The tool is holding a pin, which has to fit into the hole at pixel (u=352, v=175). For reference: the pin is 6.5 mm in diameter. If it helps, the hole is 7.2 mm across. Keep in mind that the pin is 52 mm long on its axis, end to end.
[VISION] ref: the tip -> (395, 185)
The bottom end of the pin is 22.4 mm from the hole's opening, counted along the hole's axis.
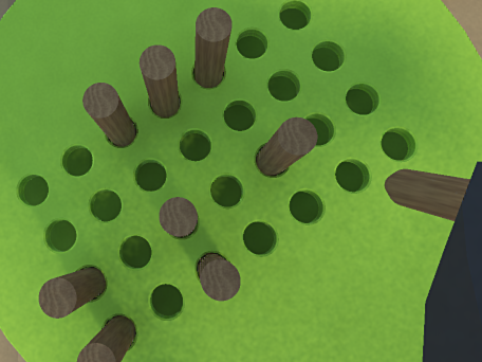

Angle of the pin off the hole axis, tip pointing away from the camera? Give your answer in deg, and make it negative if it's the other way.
-3.6
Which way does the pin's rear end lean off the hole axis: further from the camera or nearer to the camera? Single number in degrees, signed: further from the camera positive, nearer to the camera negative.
3.6
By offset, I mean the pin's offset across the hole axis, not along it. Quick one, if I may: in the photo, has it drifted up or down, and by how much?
Down, 4 mm
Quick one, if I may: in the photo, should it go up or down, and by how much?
Up, 4 mm
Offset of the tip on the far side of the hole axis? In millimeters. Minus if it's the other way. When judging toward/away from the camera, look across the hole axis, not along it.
0
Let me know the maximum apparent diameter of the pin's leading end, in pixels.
22 px
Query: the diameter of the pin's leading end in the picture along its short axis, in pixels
22 px
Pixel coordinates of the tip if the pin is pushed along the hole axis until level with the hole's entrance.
(362, 193)
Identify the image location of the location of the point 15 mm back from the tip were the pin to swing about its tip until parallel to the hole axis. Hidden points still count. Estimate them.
(425, 177)
